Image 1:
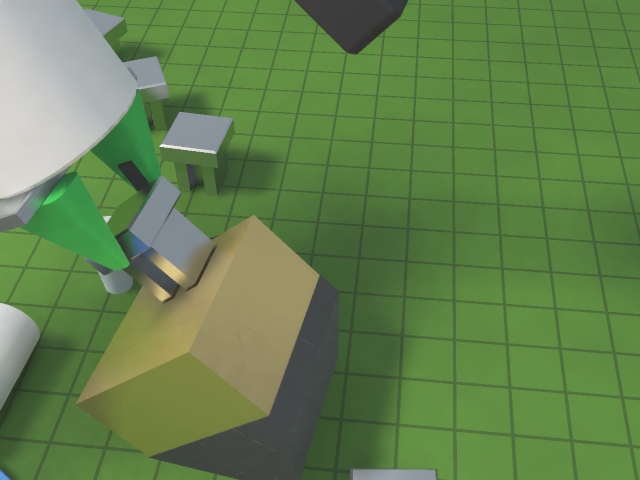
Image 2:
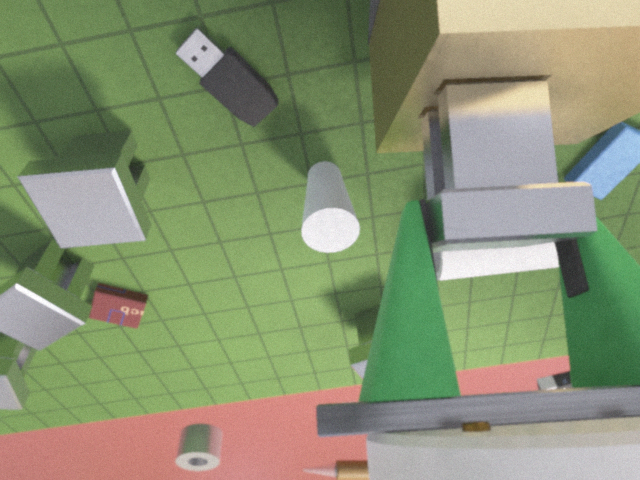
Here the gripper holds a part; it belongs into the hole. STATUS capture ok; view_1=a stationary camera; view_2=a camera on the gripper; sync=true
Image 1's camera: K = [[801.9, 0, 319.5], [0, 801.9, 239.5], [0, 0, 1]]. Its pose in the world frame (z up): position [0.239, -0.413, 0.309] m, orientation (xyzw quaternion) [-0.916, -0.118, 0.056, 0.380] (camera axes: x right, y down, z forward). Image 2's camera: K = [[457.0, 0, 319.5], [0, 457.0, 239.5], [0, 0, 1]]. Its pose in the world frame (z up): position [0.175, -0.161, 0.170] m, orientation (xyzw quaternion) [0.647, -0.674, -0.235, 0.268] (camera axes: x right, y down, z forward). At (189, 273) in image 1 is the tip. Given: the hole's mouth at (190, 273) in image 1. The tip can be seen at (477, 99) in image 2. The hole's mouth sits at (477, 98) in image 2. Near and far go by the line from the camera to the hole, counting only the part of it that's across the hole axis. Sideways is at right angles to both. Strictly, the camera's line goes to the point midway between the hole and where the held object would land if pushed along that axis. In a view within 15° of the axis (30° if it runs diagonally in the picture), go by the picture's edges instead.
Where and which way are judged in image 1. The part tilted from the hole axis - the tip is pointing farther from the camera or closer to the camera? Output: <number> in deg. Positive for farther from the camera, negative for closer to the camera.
0
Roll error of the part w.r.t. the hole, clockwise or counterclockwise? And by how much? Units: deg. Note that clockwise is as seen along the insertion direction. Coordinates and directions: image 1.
0°
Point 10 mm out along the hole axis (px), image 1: (172, 258)
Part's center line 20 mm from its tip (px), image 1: (154, 243)
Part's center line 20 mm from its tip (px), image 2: (484, 177)
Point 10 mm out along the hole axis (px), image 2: (481, 137)
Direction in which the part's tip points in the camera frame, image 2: [-0.06, -0.99, 0.09]
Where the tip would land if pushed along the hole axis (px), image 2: (477, 98)
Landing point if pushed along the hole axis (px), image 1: (190, 273)
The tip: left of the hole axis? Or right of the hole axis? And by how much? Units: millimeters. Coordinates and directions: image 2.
0.0 mm
